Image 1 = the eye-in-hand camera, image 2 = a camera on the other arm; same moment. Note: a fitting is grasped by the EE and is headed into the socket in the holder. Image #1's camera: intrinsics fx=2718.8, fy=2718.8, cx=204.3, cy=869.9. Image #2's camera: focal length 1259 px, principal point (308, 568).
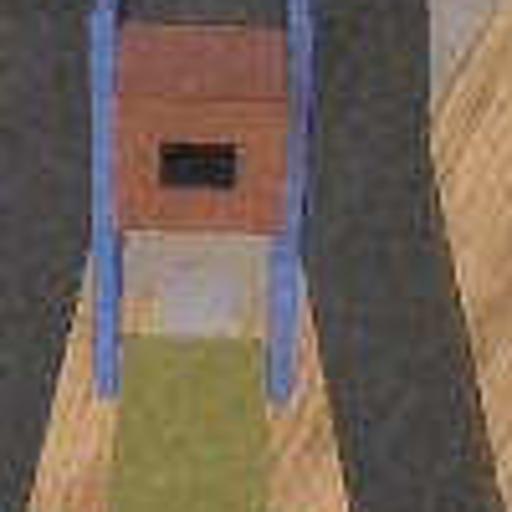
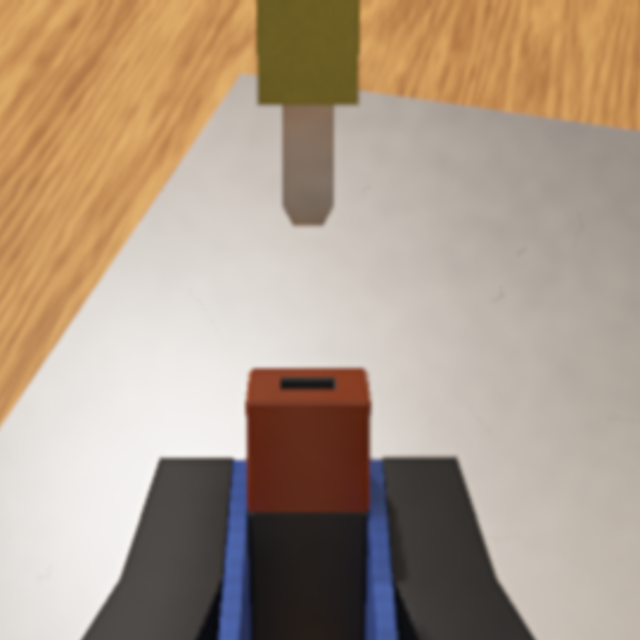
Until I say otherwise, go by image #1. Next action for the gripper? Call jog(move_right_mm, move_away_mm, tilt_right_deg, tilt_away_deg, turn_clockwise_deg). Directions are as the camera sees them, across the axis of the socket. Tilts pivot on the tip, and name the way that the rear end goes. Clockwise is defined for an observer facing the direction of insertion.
jog(0.0, 0.0, 0, 0, 0)

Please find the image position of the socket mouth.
(198, 167)

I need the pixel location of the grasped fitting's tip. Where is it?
(195, 276)

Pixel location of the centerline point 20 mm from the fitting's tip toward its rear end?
(191, 424)

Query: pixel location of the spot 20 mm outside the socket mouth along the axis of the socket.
(194, 296)

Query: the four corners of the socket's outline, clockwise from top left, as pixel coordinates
(161, 144), (236, 146), (234, 189), (160, 187)

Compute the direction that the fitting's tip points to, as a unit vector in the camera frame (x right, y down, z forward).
[0.01, -0.65, 0.76]

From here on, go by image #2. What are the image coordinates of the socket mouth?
(308, 383)

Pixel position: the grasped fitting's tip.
(308, 223)

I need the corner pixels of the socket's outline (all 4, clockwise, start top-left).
(282, 377), (333, 377), (334, 389), (281, 389)

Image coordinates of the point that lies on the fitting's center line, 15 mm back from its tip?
(308, 66)

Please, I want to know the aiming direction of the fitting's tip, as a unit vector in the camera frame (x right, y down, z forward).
[0.00, 0.88, 0.47]

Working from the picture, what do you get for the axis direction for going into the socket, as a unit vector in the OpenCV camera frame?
[0.00, 0.88, 0.47]

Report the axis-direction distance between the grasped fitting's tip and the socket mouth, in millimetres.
17.1 mm

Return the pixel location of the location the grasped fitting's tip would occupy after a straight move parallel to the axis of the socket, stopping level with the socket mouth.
(308, 383)

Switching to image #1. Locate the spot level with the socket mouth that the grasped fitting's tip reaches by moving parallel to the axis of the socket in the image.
(198, 167)
